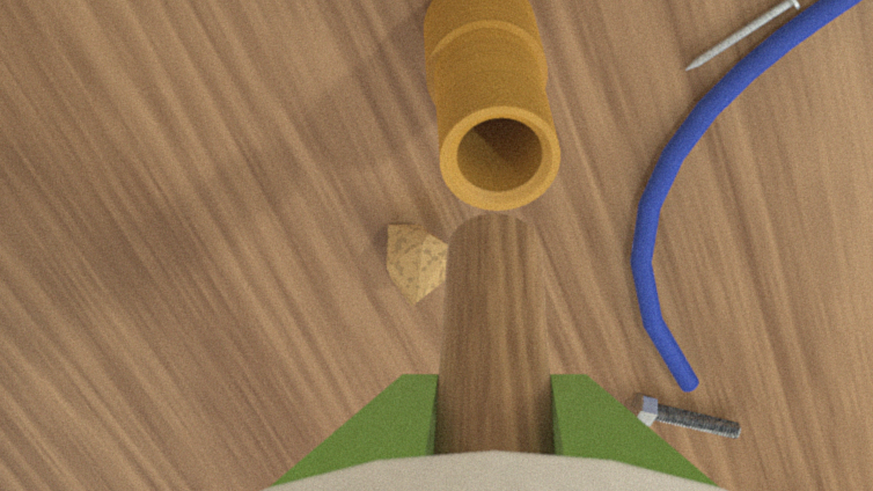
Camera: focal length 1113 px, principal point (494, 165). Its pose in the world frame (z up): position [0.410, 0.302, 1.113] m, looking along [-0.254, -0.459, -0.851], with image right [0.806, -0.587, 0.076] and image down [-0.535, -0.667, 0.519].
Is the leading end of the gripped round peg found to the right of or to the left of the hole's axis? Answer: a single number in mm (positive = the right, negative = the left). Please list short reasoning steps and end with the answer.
Tip at (494, 247), hole at (500, 160)
Gap along the axis ≈ 36.8 mm
Pushed straight in, it lands at (481, 149)
Its miss has a component of 17.2 px to the left
Scale that way ≈ 4.56 px/mm
Offset = 17.2 / 4.56 = 3.8 mm
Answer: -3.8
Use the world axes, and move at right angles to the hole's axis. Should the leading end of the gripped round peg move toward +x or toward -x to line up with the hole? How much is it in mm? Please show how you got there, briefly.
Move to the right ≈ 3.8 mm, along [0.87, -0.49, 0.00]
Move further from the camera ≈ 3.4 mm, along [-0.49, -0.87, 0.00]
x: 3.8 × 0.87 + 3.4 × -0.49 = 1.6 mm
Answer: +x, 1.6 mm
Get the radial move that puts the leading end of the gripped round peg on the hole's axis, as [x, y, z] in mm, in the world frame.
[1.6, -4.8, 0.0]
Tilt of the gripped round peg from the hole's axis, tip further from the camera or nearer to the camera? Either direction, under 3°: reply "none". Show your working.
If it were straight, the gripped round peg would be seen about 36° from end-on
It's seen about 34° from end-on
Its rear end leans 36 - 34 = 2° nearer to the camera, so its tip points further from the camera
Answer: none
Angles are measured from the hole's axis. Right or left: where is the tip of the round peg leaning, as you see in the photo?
right
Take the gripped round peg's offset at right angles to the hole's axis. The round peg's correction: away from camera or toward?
Away from the camera.
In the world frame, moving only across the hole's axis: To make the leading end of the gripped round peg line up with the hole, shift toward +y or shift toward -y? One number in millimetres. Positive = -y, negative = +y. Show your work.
Move to the right ≈ 3.8 mm, along [0.87, -0.49, 0.00]
Move further from the camera ≈ 3.4 mm, along [-0.49, -0.87, 0.00]
y: 3.8 × -0.49 + 3.4 × -0.87 = -4.8 mm
Answer: 4.8
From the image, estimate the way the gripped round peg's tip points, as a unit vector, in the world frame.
[0.05, -0.06, -1.00]
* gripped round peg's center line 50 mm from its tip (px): (494, 434)
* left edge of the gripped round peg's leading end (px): (458, 251)
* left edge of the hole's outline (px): (457, 166)
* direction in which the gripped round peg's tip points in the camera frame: [0.00, -0.50, 0.87]
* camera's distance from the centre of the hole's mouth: 24.5 cm
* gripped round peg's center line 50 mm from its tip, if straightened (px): (519, 438)
